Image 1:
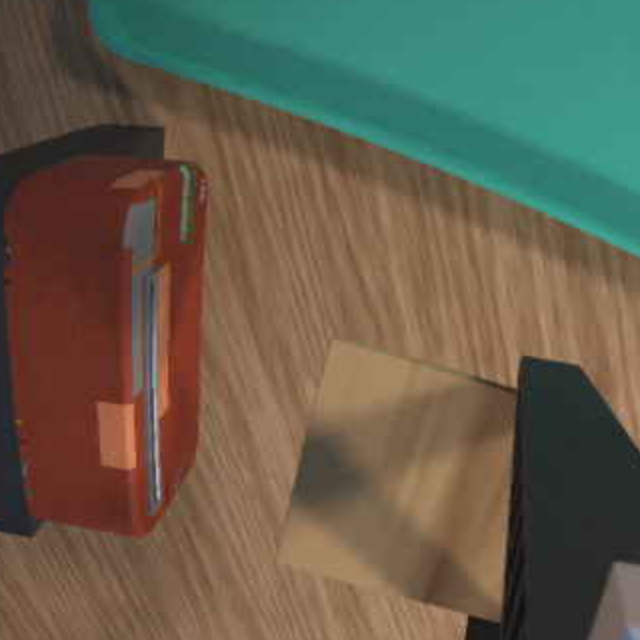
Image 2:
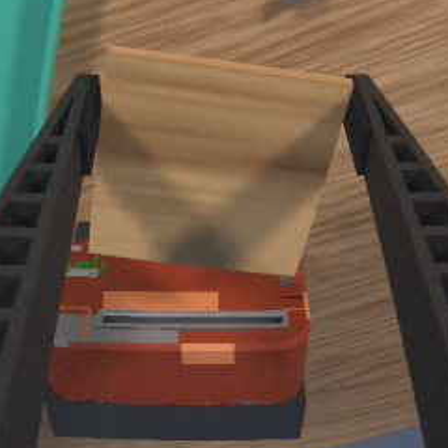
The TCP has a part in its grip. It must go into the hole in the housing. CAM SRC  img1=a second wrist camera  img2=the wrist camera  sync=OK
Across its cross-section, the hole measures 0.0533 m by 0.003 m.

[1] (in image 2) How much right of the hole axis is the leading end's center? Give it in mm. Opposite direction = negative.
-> +0.3
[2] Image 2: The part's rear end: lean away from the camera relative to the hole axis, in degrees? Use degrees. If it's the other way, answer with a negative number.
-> +1
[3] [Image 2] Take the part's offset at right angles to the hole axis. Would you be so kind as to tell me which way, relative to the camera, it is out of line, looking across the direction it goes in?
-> Toward the camera
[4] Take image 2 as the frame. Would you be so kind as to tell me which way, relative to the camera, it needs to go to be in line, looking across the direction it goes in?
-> Away from the camera
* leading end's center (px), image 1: [300, 455]
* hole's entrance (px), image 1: [153, 399]
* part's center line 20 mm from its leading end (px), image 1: [397, 483]
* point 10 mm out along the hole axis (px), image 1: [195, 405]
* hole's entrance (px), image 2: [192, 319]
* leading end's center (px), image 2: [192, 262]
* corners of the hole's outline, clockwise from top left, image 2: [103, 314], [281, 314], [282, 322], [102, 321]
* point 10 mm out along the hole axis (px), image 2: [191, 296]
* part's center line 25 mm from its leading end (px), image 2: [208, 186]
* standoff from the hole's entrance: 36.6 mm
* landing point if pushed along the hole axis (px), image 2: [194, 353]
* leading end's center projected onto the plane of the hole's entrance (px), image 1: [130, 429]
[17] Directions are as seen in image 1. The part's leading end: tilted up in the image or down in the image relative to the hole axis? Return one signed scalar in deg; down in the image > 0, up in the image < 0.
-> -7
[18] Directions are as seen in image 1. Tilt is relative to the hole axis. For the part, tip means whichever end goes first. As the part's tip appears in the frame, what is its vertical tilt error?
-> Tip tilted up
